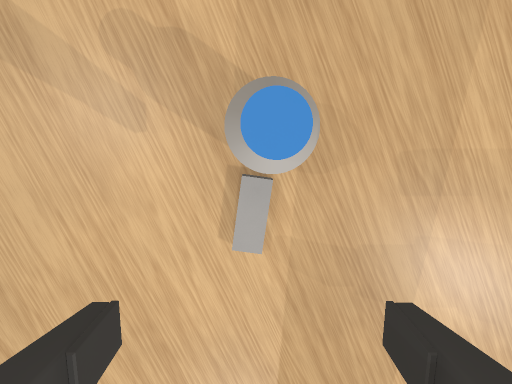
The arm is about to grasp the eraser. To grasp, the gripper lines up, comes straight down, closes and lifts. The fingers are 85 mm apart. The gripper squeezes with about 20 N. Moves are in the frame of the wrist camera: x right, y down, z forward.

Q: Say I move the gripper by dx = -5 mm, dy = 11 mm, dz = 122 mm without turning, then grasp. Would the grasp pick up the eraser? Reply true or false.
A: false
